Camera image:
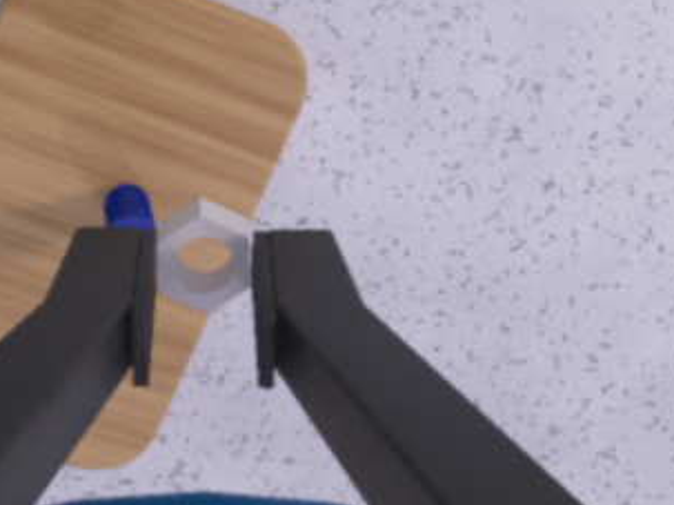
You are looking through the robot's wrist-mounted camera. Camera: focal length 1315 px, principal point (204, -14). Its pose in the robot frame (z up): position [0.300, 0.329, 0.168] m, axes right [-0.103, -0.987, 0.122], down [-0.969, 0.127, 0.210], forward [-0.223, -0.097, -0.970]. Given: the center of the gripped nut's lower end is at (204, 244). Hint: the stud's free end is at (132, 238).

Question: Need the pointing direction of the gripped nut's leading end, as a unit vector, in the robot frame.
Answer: [0.01, -0.13, -0.99]

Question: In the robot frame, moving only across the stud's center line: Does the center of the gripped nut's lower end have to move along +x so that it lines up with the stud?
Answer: No

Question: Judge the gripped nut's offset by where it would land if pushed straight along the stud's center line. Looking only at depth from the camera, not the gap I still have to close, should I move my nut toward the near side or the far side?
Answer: Toward the far side.

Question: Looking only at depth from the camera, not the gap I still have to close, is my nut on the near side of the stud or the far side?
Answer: It's on the near side.

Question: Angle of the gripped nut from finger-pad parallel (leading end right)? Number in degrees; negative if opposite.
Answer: 0

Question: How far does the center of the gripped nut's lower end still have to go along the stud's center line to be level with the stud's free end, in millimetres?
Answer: 17.3 mm

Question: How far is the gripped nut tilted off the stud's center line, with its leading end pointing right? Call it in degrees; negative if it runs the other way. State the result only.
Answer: 8

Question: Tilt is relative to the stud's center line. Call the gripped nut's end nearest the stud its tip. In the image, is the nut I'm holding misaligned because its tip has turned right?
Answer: Yes

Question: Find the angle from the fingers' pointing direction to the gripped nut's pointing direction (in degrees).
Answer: 0°

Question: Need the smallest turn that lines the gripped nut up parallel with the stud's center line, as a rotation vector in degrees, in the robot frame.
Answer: [8, 1, 0]

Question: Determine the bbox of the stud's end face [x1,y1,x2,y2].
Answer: [108, 215, 157, 261]

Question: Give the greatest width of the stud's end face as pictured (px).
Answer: 49 px

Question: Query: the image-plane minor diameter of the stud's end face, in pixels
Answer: 45 px

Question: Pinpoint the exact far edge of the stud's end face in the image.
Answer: (138, 260)

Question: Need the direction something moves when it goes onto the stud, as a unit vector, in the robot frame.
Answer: [0.00, 0.00, -1.00]

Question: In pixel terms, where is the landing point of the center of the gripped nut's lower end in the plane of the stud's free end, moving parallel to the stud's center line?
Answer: (190, 200)

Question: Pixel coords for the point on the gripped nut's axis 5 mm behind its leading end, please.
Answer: (204, 259)

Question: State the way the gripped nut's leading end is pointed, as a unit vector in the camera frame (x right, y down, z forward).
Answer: [0.01, -0.24, 0.97]
